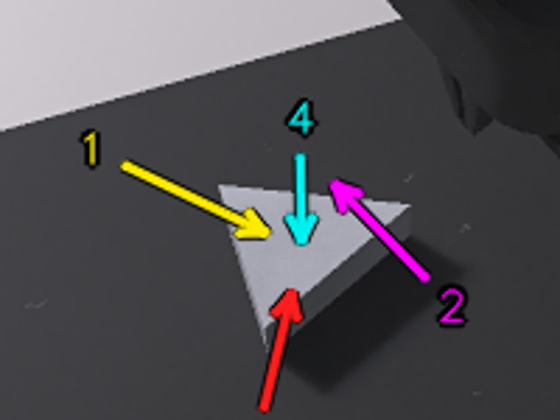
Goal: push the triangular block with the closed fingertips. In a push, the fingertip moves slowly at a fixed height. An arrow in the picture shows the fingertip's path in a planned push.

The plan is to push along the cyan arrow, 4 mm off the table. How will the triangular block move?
It slides along with almost no turn.
